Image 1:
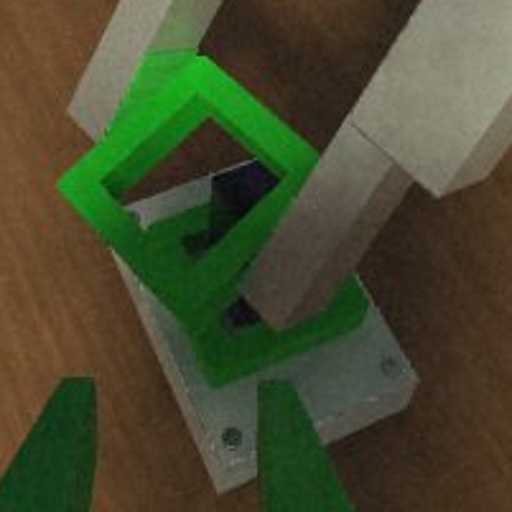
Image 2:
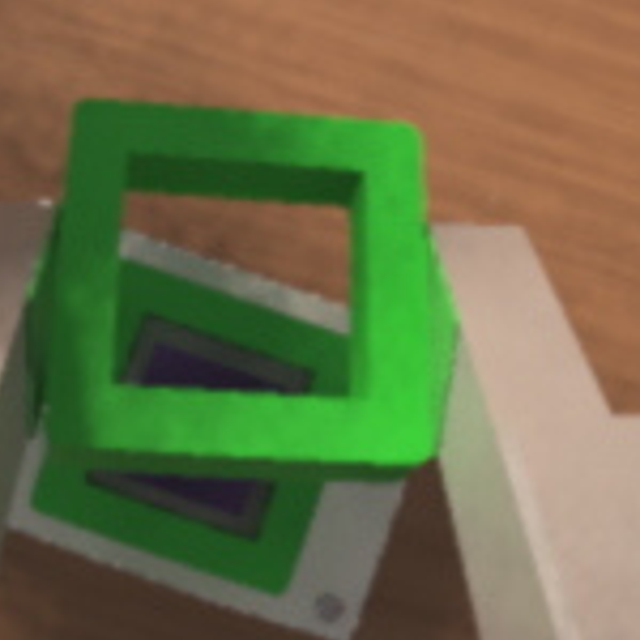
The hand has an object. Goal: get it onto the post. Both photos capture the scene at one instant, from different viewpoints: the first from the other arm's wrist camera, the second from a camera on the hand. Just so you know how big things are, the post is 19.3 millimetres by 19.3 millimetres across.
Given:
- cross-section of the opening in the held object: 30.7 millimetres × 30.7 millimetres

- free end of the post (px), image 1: (264, 194)
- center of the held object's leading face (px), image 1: (204, 199)
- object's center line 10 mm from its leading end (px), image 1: (193, 181)
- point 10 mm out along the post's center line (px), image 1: (268, 172)
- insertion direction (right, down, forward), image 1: [-0.02, 0.63, 0.77]
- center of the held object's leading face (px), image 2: (234, 306)
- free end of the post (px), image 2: (198, 429)
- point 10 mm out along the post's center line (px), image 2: (198, 430)
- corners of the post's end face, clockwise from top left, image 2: (155, 340), (287, 387), (241, 518), (108, 471)
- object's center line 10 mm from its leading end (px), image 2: (243, 278)
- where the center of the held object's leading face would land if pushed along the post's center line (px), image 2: (232, 313)
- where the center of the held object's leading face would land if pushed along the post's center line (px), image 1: (202, 222)

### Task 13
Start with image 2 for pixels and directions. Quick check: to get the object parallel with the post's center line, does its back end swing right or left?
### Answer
left

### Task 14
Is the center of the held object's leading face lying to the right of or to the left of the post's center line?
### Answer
right

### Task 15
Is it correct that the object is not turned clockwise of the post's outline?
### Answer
Yes

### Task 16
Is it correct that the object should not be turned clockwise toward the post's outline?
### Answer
No

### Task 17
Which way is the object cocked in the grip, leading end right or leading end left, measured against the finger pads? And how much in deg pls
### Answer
4.4 degrees left

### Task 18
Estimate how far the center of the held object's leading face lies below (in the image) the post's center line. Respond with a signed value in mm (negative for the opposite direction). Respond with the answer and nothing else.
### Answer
-16.2

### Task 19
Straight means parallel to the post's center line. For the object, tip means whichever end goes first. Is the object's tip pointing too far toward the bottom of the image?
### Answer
Yes

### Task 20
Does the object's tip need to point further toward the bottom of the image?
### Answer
No

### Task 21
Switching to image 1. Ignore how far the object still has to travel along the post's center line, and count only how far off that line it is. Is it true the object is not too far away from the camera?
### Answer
Yes

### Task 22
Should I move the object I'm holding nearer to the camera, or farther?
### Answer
I should move it farther.
